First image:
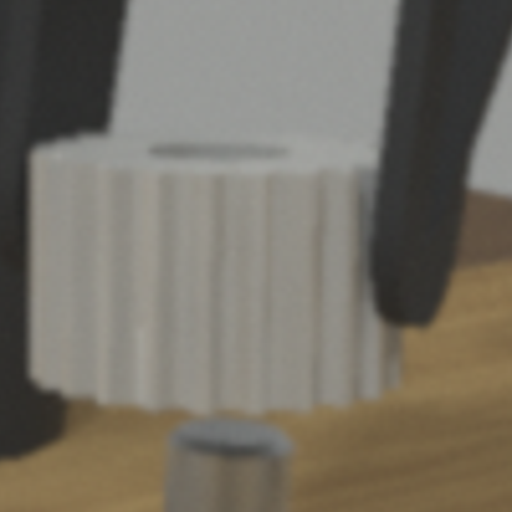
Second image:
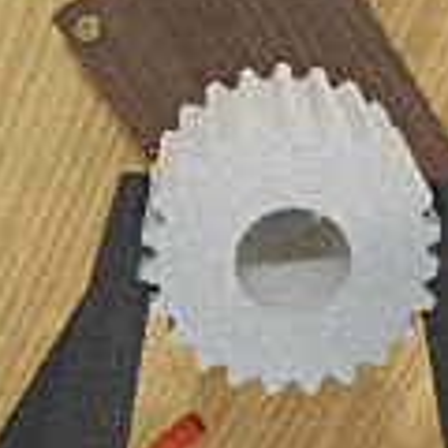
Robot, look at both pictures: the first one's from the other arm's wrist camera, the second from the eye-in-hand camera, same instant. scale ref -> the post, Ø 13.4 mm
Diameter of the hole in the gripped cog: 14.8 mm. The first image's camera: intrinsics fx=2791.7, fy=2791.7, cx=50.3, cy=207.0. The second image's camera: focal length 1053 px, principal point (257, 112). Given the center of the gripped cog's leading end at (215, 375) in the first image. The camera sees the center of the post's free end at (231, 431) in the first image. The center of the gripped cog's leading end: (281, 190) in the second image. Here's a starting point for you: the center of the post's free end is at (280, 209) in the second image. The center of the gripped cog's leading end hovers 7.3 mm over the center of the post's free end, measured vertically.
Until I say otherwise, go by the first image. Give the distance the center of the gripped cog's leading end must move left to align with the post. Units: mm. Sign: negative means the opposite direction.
-2
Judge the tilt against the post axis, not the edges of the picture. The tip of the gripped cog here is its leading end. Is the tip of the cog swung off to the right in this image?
Yes.
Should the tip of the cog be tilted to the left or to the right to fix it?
The tip should be tilted to the left.
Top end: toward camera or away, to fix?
toward
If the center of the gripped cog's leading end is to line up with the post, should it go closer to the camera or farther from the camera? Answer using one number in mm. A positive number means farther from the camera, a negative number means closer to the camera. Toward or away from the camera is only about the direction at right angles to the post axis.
6
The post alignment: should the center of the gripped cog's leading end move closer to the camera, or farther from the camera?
farther
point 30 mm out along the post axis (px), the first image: (248, 150)
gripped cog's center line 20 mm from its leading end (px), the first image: (218, 182)
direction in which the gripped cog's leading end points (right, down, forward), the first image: [-0.01, 0.99, 0.14]
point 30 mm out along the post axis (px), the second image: (283, 301)
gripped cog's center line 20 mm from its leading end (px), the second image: (291, 250)
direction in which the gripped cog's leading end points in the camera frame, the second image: [-0.04, -0.31, 0.95]
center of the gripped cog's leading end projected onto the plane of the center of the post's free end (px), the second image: (280, 172)
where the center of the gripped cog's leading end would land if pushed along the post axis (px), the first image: (211, 443)
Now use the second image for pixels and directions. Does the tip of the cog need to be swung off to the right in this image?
Yes.
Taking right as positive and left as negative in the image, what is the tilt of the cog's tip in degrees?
-3°
